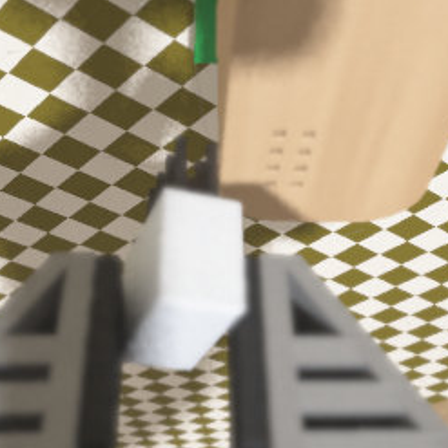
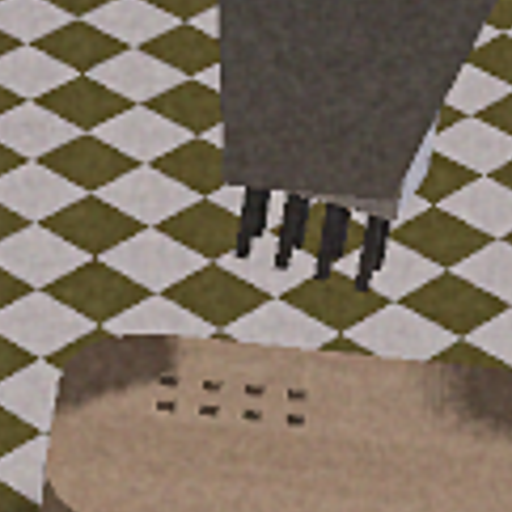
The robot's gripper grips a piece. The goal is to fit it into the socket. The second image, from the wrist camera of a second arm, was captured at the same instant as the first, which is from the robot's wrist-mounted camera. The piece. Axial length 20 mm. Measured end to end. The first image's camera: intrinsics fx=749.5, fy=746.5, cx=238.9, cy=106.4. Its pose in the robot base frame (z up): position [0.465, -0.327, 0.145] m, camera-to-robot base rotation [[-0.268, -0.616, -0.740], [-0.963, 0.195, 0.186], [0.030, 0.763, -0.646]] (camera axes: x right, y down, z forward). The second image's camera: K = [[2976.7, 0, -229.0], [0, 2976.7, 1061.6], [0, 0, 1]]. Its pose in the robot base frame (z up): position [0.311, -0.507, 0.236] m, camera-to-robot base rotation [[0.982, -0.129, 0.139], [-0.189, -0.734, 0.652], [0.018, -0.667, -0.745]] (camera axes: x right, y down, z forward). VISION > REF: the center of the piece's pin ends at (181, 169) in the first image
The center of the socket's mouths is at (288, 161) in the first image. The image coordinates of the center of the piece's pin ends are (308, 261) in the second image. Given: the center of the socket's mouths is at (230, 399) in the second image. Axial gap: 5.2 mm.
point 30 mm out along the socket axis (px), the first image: (309, 406)
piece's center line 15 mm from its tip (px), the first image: (178, 290)
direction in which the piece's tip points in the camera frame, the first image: [-0.03, -0.76, 0.65]
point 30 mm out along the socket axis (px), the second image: (283, 65)
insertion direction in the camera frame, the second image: [-0.02, 0.67, 0.75]
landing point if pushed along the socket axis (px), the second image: (299, 314)
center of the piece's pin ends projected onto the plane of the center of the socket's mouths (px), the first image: (182, 133)
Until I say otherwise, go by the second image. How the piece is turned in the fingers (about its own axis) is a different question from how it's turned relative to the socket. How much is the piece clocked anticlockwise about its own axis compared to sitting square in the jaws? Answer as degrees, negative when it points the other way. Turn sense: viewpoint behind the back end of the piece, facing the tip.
-17
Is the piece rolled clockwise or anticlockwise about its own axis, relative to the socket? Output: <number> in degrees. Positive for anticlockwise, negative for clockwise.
-17
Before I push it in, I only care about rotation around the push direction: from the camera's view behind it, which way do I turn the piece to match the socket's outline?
Counterclockwise
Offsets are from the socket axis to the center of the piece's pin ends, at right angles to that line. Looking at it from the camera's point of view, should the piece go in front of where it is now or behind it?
front
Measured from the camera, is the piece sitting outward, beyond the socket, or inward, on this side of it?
Outward
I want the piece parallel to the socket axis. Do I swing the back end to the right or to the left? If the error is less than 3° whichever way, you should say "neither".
neither
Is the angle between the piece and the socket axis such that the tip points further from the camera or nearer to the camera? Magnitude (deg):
0°
